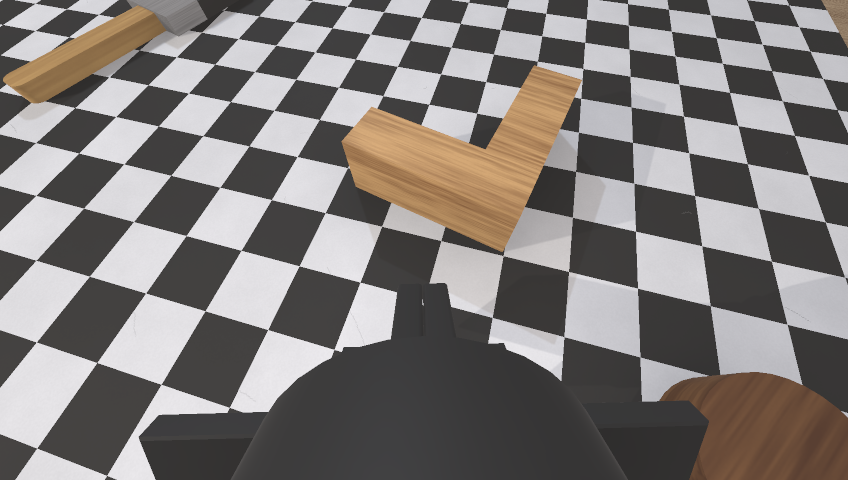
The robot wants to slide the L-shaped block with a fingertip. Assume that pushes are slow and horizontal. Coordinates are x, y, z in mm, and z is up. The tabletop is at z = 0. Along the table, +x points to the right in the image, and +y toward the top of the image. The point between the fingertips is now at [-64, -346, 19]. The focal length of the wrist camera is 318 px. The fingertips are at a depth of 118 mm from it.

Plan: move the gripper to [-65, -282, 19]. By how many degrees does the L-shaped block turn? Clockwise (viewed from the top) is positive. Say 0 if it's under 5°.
17

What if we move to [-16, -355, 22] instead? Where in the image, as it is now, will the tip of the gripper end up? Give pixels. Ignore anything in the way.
[559, 333]

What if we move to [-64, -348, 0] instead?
[423, 326]
